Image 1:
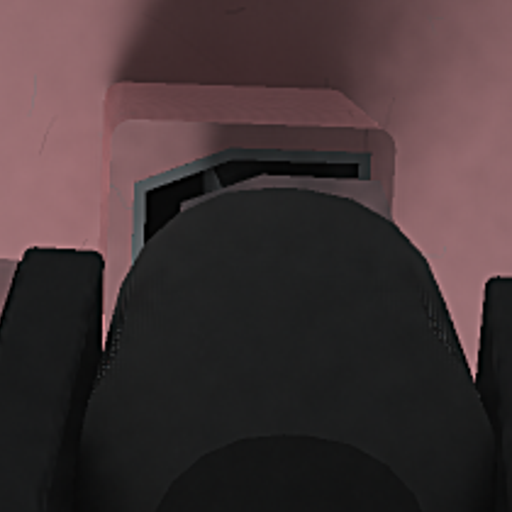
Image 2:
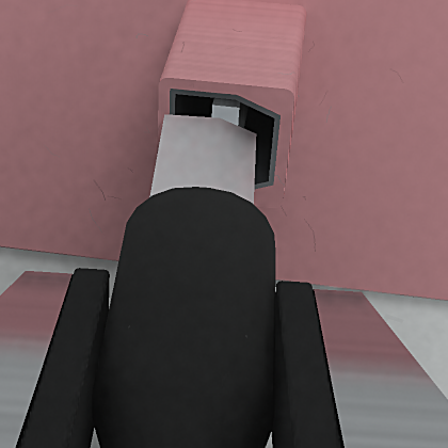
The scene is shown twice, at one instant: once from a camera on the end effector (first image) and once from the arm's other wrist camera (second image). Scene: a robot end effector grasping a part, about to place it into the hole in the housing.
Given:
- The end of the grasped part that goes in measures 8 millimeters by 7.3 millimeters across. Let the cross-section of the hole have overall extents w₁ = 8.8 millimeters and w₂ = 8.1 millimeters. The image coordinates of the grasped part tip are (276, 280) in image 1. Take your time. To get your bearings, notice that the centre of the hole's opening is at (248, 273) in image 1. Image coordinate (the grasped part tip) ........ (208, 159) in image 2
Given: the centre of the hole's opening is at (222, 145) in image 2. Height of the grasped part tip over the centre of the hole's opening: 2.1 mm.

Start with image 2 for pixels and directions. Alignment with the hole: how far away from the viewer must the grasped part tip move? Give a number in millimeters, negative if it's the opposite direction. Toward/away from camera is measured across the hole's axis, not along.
-0.3
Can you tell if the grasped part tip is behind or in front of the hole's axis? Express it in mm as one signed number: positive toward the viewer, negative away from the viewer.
-0.3
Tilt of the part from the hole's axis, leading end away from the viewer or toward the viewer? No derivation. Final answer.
Away
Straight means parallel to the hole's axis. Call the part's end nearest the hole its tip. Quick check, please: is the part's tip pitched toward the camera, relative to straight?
No
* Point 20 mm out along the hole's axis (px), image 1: (298, 389)
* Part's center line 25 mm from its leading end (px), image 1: (283, 464)
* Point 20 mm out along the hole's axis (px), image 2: (185, 303)
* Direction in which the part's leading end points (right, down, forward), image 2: [0.10, -0.62, 0.78]
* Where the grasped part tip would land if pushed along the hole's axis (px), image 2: (211, 145)
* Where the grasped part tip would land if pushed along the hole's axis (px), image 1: (271, 270)
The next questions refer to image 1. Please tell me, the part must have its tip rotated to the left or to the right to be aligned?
To the left.
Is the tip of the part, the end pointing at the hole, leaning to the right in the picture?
Yes
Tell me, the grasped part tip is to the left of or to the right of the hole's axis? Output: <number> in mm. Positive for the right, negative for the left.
0.9
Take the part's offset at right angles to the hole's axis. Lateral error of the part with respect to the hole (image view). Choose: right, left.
Right
